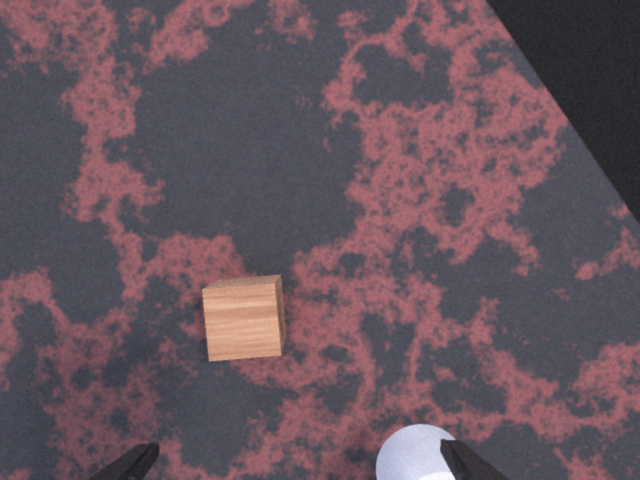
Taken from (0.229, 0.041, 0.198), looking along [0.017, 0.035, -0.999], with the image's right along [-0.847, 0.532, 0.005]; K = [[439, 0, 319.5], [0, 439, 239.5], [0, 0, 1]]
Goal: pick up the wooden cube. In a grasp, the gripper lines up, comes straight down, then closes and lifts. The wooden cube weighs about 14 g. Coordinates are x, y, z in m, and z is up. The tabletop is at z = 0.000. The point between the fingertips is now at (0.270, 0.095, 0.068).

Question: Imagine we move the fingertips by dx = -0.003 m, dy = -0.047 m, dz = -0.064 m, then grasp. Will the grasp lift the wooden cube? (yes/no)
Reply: yes

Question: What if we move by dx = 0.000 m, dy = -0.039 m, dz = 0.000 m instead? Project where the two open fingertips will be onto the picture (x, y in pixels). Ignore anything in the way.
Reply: (87, 339) and (371, 336)

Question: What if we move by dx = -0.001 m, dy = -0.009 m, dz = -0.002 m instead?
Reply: (148, 418) and (426, 415)

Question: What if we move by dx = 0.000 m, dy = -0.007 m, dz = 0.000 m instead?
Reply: (147, 430) and (428, 427)

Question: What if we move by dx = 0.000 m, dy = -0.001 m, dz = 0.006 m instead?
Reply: (150, 457) and (444, 454)

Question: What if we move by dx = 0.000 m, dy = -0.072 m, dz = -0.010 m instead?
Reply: (48, 244) and (313, 242)

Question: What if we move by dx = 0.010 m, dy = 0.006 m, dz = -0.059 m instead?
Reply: (196, 403) and (390, 401)
